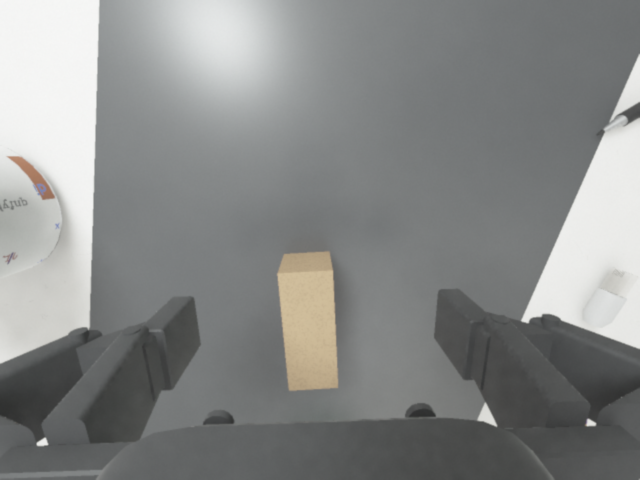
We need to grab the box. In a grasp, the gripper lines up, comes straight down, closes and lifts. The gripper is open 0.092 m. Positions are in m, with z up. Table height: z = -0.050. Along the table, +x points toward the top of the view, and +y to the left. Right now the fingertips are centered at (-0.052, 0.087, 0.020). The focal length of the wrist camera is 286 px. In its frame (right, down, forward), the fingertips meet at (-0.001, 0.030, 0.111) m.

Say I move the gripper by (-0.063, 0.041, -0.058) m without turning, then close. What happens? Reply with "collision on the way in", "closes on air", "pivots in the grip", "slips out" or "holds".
collision on the way in
